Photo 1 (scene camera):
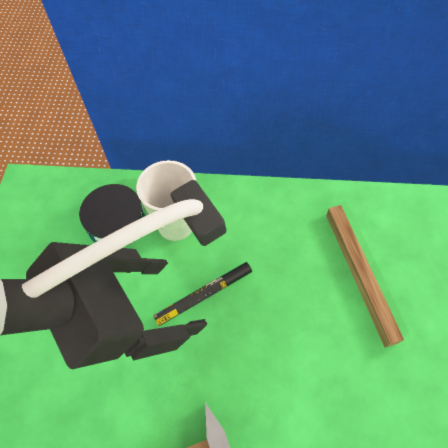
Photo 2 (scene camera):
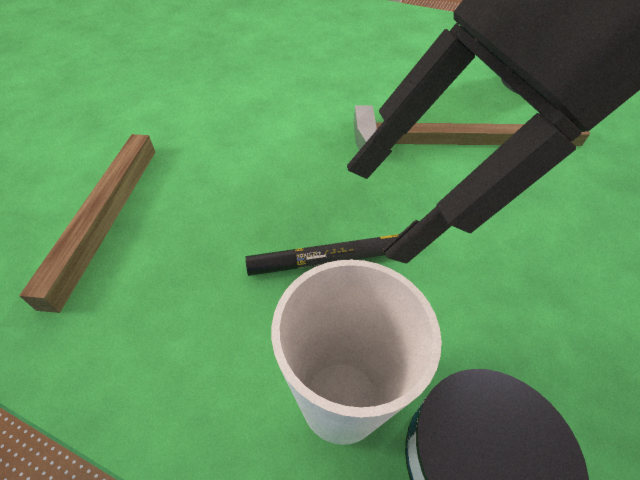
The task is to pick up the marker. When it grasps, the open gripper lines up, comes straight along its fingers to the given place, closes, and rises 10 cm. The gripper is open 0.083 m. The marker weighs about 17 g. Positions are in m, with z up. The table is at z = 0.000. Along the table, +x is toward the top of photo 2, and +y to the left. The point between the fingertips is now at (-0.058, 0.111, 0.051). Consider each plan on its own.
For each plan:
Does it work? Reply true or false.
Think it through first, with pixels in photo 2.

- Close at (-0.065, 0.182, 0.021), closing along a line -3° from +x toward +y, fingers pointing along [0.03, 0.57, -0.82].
Open fingertips: (275, 285) and (287, 204)
Their height above the table: 0.021 m
Way in: clear.
The fingers overlap it by 0.001 m from their tips.
They meet a corner or a slope.
That's too steep for friction to hold.
Answer: false

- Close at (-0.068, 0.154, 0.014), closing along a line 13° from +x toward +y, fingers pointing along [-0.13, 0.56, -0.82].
Open fingertips: (306, 214) and (328, 293)
Their height above the table: 0.014 m
Way in: clear.
The fingers overlap it by 0.010 m from their tips.
Width at the pads: 0.015 m
Once gripped, the pads press on it about 5° from head-on.
Weight: about 17 g
Center of mass: (331, 253)
The pads can hold that.
Answer: true

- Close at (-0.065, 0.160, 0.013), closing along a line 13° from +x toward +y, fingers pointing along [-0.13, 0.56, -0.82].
Open fingertips: (299, 211) and (321, 289)
Their height above the table: 0.013 m
Way in: clear.
The fingers overlap it by 0.011 m from their tips.
Width at the pads: 0.015 m
Once gripped, the pads press on it about 5° from head-on.
Weight: about 17 g
Center of mass: (331, 253)
The pads can hold that.
Answer: true

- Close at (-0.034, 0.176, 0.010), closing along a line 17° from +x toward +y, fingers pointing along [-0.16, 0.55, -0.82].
Open fingertips: (280, 191) and (303, 258)
Their height above the table: 0.010 m
Way in: a finger hits the marker at (322, 250).
Answer: false

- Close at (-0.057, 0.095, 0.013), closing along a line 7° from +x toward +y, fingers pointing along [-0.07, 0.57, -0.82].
Open fingertips: (376, 206) and (400, 283)
Their height above the table: 0.013 m
Way in: clear.
The fingers overlap it by 0.012 m from their tips.
Width at the pads: 0.015 m
Once gripped, the pads press on it about 5° from head-on.
Weight: about 17 g
Center of mass: (331, 253)
The pads can hold that.
Answer: true
